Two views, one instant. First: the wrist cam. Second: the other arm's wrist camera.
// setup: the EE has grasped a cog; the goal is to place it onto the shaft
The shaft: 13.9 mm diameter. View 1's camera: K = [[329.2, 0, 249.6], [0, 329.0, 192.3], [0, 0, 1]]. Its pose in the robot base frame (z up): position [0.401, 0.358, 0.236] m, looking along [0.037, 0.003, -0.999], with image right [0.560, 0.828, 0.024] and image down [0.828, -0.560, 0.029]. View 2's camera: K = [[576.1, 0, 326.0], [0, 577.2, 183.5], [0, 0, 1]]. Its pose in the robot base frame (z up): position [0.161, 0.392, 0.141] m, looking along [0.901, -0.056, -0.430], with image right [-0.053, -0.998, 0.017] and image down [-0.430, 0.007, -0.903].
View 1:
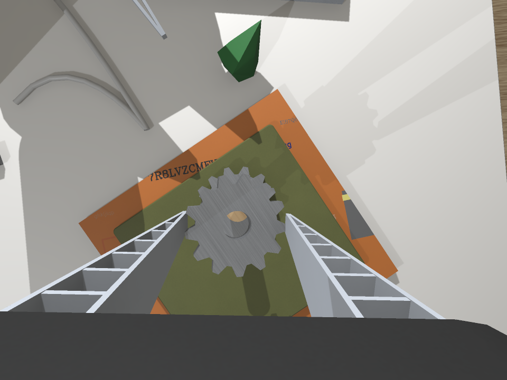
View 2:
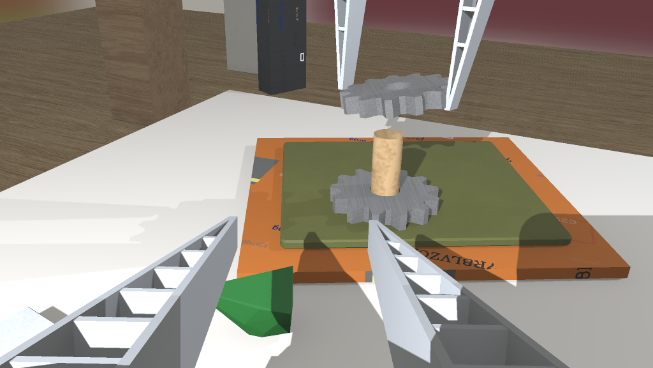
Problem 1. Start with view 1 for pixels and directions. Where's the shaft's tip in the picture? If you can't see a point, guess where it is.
(237, 209)
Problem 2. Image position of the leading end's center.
(235, 223)
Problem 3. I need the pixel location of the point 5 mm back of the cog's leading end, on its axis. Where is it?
(236, 224)
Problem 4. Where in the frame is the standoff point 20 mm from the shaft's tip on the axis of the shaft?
(236, 212)
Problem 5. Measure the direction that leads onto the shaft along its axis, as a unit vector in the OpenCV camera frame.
[-0.02, -0.03, 1.00]
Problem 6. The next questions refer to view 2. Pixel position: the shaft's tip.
(388, 134)
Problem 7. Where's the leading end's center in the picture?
(398, 102)
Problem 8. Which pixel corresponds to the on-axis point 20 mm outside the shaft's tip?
(391, 92)
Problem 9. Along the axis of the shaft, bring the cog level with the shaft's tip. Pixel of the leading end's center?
(396, 130)
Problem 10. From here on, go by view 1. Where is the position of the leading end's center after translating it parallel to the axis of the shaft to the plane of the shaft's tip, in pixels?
(235, 220)
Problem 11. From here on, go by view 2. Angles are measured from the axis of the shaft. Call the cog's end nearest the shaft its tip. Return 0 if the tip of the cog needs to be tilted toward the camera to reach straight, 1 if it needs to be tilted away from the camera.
1
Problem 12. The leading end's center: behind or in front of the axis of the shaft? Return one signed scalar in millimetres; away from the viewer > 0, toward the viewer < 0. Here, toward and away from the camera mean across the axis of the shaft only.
5.4
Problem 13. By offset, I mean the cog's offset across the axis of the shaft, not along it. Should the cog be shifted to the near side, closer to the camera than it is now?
Yes
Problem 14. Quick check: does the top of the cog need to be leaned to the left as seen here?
No.
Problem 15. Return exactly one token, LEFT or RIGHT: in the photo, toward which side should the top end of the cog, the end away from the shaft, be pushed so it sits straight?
RIGHT
